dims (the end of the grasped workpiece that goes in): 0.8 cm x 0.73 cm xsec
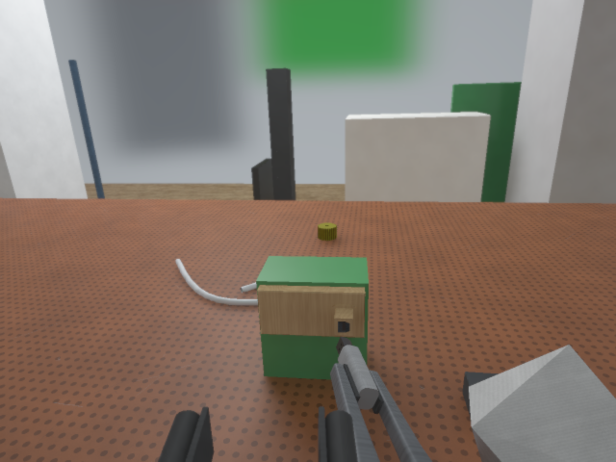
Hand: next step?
Tilt the grasped workpiece's back end 16 degrees left, pivoting on its leading end. Turn it 22 degrees counterclockwise, as seen from its back end. Move the grasped workpiece 1.6 mm closer to the camera. Then slide it straight in.
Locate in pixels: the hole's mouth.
(343, 327)
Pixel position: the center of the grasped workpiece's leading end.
(343, 342)
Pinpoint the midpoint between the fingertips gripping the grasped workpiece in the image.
(353, 372)
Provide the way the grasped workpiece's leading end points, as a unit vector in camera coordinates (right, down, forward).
[-0.16, -0.32, 0.93]
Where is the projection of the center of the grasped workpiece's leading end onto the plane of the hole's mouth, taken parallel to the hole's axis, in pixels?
(343, 329)
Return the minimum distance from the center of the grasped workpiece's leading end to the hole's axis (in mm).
1.6 mm
